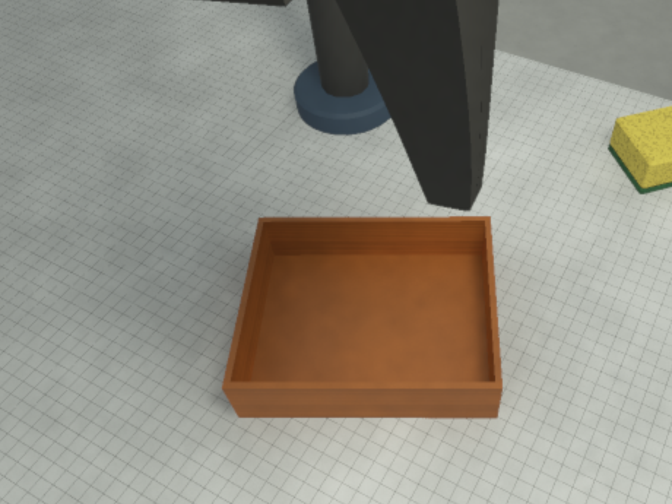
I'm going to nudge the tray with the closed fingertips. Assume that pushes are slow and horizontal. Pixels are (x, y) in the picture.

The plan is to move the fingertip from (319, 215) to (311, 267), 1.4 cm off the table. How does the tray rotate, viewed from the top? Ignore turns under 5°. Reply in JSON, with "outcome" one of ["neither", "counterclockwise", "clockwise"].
{"outcome": "counterclockwise"}
